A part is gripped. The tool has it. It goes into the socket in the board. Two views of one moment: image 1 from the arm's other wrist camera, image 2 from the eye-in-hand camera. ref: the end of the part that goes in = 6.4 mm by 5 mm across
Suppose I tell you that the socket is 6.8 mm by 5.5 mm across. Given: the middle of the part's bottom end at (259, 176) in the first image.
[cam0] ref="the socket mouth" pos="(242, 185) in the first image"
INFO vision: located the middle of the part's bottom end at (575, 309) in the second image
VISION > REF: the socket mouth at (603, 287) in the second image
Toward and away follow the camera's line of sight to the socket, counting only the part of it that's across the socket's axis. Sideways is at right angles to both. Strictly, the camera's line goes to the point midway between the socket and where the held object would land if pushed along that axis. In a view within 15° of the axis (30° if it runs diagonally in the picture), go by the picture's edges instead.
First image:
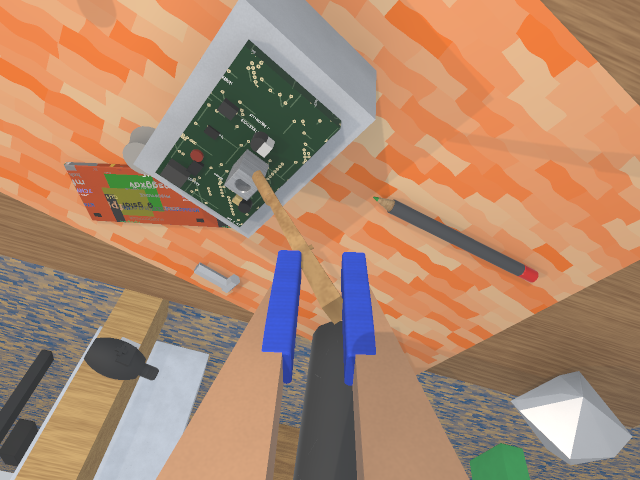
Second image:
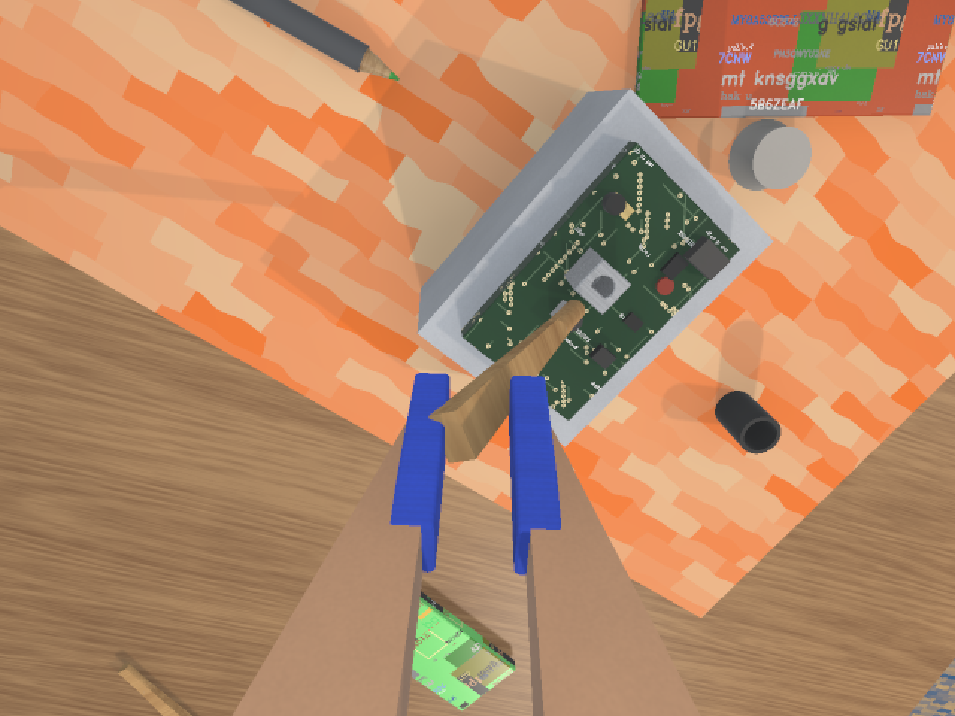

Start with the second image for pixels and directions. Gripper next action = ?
Swing the part's rear end 29° to the right, pivoting on its tip. Turn it 26° anticlockwise, as seen from its rear end. Shift the part 8 mm to the right and 6 mm toward the top of the picture. Then guide it straight in.
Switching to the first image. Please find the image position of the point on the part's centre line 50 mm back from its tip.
(301, 249)
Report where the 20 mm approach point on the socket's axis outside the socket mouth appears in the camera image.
(230, 214)
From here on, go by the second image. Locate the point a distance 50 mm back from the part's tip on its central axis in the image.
(510, 376)
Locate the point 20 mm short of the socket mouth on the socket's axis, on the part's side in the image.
(622, 308)
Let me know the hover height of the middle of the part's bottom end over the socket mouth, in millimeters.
1 mm
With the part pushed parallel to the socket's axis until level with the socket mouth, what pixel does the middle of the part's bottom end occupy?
(574, 308)
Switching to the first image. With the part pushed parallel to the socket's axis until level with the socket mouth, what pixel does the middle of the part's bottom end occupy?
(259, 174)
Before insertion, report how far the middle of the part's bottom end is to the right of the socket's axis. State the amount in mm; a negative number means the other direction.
5
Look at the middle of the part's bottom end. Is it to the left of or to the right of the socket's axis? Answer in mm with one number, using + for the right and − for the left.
5
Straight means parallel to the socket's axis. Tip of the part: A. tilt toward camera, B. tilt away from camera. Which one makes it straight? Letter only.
A
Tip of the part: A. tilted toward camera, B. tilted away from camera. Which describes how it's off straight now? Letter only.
B
